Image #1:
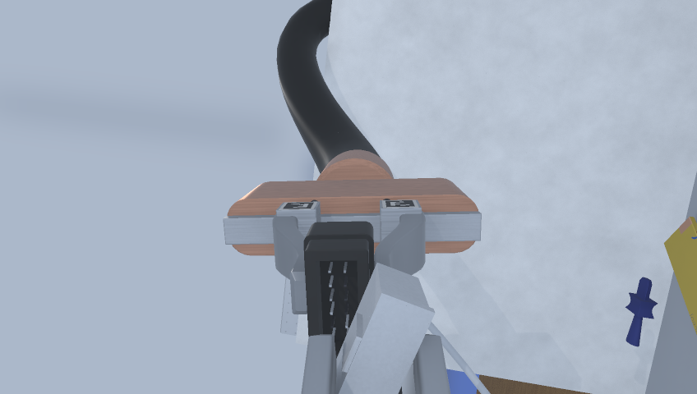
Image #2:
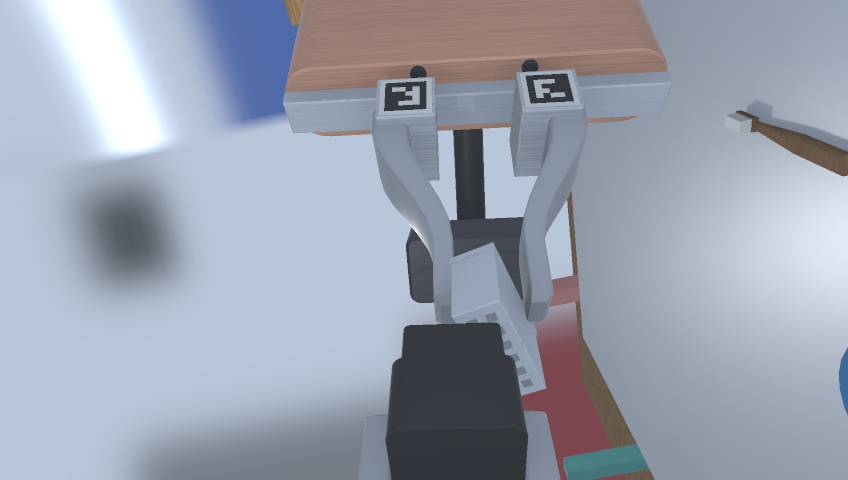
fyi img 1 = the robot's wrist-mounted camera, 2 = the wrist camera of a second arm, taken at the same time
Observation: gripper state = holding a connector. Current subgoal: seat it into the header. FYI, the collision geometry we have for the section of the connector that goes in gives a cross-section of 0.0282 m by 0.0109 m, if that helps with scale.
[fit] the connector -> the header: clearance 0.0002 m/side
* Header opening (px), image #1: (338,309)
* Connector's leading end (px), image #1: (376,319)
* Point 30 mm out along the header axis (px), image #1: (328,372)
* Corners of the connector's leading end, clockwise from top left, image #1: (377,261), (418,277), (375,373), (336,359)
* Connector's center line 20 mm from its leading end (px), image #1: (380,363)
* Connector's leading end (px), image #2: (501,354)
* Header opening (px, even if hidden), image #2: (454,388)
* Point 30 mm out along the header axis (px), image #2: (450,293)
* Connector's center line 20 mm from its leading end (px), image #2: (494,298)
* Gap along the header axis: 11.7 mm
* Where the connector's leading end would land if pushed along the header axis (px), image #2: (507,396)
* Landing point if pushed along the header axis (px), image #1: (375,299)
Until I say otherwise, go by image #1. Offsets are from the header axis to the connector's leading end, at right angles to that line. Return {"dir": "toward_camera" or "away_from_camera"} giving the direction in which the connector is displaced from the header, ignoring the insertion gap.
{"dir": "toward_camera"}
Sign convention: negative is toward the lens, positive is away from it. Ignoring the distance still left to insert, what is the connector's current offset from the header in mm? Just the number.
-3.7
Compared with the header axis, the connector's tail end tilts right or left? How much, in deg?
Right, 1°
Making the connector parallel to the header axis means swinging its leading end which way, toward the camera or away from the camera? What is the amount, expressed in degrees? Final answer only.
Toward, 2°
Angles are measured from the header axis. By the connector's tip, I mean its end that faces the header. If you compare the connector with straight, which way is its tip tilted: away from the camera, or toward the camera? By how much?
Away from the camera, 2 degrees
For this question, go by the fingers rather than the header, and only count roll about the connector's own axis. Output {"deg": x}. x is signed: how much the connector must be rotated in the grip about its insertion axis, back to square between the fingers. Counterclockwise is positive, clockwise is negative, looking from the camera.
{"deg": 23}
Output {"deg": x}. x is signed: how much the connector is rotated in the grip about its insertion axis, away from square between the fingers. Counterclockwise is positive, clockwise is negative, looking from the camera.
{"deg": -23}
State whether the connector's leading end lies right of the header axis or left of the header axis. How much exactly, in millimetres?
Right, 10.2 mm
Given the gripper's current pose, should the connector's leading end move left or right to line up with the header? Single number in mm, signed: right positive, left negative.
-10.2
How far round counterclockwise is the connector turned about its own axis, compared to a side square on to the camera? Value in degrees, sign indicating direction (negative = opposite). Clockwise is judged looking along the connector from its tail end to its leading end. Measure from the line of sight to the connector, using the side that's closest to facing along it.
-27
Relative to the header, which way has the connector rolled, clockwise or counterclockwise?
Clockwise
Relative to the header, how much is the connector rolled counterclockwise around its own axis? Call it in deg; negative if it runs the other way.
-23
